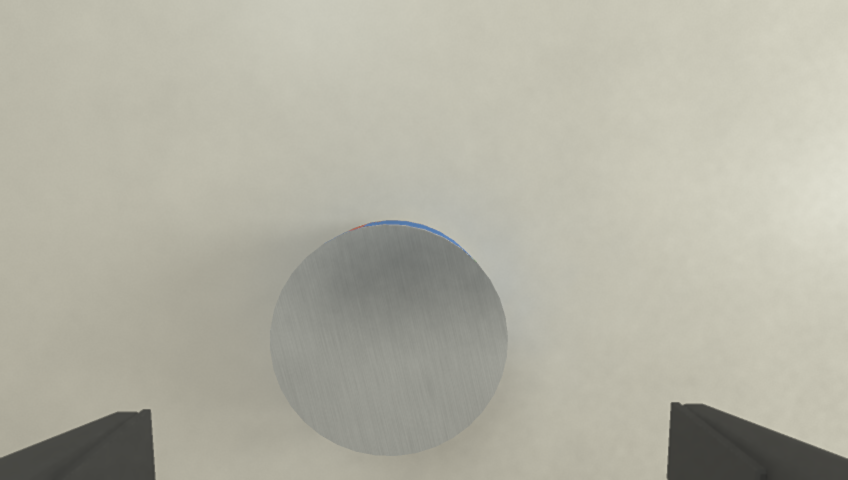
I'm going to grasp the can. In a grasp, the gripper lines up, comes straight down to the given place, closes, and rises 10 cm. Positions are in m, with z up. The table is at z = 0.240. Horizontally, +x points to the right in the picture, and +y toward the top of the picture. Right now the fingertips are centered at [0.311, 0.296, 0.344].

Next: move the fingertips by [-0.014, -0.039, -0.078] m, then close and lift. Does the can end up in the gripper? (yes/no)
no

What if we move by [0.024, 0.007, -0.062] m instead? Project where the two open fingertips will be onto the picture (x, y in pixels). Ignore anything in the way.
[335, 320] and [630, 318]
